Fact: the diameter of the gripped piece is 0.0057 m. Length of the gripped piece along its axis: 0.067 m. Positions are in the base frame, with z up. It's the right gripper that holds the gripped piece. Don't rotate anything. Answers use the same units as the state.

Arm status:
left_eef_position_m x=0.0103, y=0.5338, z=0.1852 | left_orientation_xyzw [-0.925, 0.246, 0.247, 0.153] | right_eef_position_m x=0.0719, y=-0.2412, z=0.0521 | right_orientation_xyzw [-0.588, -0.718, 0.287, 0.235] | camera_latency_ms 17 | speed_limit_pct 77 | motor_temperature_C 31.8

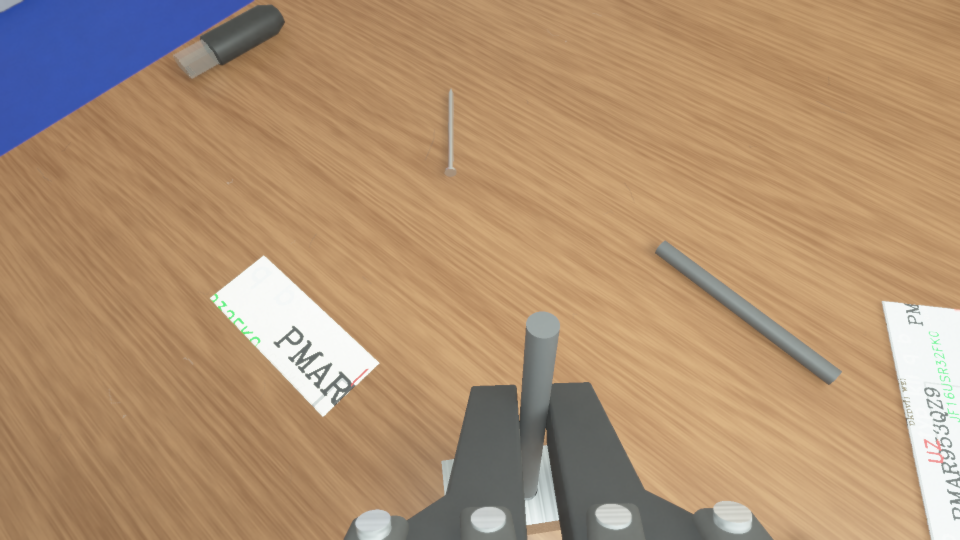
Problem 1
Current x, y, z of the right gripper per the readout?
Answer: x=0.0719, y=-0.2412, z=0.0521
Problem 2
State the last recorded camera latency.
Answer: 17 ms
